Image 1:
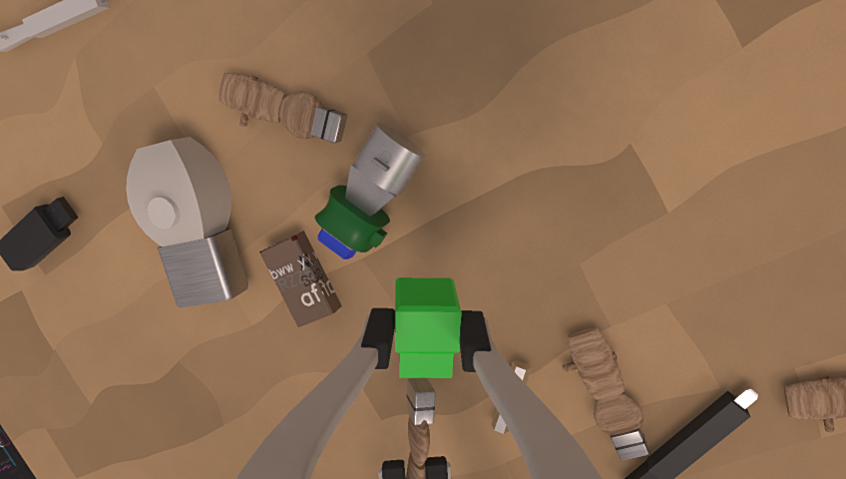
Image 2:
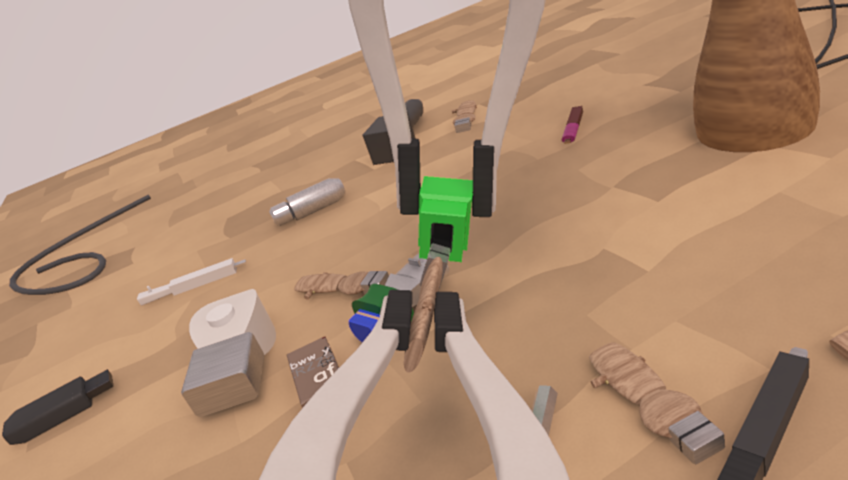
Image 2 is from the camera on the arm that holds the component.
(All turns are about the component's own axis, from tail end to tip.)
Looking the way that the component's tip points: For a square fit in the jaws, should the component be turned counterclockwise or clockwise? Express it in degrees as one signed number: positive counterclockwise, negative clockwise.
13
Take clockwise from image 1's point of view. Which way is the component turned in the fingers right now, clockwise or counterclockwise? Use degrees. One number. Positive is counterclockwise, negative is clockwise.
13
